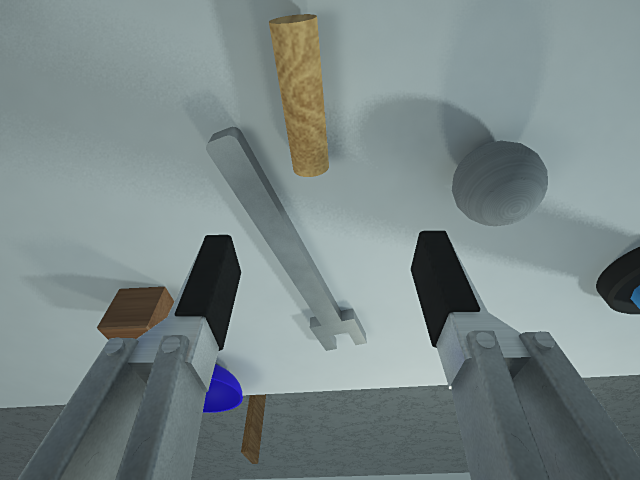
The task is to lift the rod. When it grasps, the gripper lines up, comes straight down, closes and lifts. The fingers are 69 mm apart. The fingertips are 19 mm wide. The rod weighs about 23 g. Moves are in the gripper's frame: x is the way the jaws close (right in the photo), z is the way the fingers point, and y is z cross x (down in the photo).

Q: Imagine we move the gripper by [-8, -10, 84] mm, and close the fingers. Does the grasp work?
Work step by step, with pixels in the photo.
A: Open fingertips: [247, 137] and [370, 134]
Their height above the table: 32 mm
Way in: clear.
Between the pads: nothing. They close 7 mm short of it.
Answer: No

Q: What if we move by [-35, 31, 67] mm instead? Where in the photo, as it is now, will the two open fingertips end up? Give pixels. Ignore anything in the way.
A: [210, 213] and [323, 210]

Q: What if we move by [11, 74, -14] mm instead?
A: [281, 375] and [416, 373]
